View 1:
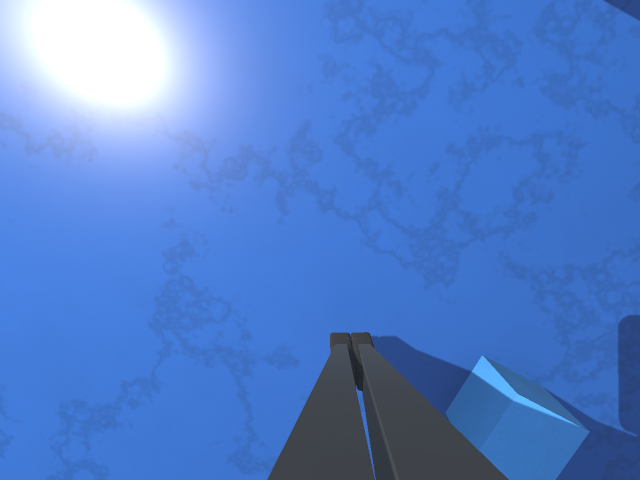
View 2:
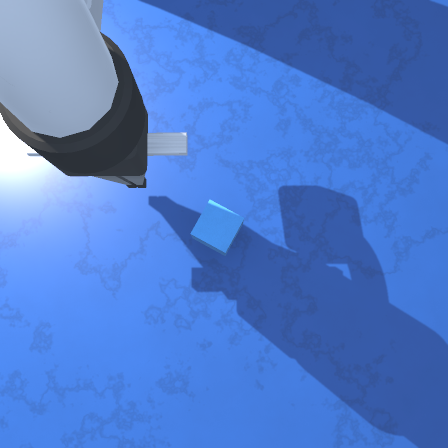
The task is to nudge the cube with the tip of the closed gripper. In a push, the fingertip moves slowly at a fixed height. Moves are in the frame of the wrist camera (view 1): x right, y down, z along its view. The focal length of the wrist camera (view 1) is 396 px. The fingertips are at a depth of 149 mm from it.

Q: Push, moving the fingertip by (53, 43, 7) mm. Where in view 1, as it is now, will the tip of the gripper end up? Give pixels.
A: (483, 445)

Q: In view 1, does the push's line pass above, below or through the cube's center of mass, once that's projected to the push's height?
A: Below it

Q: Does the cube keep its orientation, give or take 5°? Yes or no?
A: No

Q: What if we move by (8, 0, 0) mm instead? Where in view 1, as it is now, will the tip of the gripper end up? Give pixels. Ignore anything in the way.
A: (372, 341)

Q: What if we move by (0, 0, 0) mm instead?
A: (349, 341)

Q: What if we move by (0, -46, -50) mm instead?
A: (365, 208)
